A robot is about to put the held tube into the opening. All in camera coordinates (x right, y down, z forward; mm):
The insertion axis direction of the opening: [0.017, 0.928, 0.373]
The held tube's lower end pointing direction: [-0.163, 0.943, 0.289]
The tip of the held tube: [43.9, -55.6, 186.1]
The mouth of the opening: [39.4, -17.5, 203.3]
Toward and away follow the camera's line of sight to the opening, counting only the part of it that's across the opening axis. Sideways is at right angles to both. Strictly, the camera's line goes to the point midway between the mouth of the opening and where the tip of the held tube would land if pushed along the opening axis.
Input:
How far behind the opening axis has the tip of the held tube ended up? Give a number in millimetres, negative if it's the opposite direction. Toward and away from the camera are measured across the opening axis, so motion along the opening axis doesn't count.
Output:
-0.7

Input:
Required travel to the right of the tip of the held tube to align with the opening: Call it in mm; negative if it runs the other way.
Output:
-5.5

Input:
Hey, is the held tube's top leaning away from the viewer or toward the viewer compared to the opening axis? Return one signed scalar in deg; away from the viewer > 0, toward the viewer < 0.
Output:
7

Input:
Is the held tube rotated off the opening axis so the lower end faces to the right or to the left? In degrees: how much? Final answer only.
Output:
9 deg left
